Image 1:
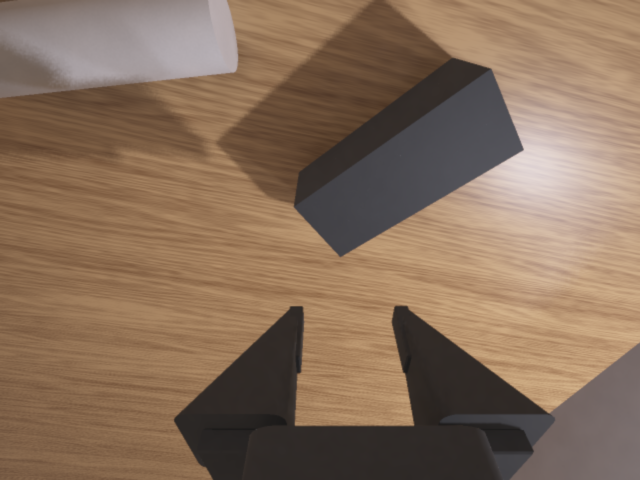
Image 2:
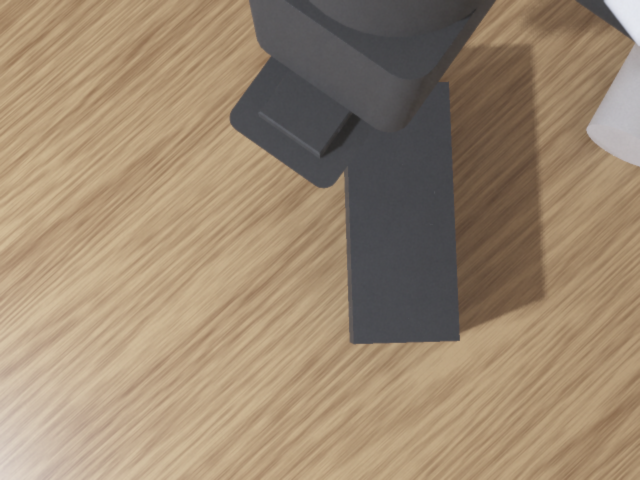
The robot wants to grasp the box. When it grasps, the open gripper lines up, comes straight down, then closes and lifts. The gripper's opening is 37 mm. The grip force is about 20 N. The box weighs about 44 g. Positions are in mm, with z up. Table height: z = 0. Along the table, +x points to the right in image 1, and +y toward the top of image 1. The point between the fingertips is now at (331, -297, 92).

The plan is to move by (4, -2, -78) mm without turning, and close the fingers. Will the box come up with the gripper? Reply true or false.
false

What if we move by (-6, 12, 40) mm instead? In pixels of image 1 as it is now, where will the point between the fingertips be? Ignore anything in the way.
(337, 390)
